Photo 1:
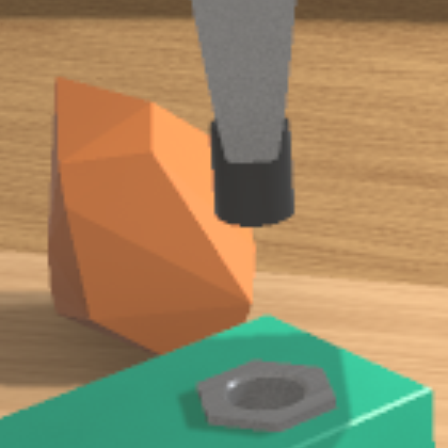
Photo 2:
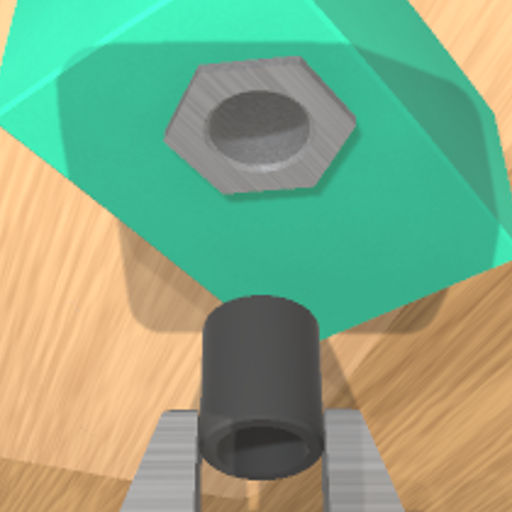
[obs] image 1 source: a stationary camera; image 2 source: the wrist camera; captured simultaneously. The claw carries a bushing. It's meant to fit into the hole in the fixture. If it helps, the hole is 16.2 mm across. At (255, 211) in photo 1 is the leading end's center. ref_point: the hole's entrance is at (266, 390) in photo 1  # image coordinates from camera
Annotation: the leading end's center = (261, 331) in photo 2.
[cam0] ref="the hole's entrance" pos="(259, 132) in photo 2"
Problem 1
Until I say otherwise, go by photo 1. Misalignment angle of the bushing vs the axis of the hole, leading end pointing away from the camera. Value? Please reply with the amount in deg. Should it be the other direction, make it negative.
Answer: 0
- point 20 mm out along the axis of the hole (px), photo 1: (260, 303)
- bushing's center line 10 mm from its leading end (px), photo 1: (252, 165)
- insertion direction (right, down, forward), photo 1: [-0.01, 0.90, 0.45]
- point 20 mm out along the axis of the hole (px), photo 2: (260, 223)
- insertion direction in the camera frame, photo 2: [0.01, -0.88, 0.48]
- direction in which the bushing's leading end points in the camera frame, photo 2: [0.01, -0.88, 0.48]
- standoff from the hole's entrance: 40.2 mm
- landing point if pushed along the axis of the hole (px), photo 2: (259, 132)
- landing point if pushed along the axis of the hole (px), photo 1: (266, 390)
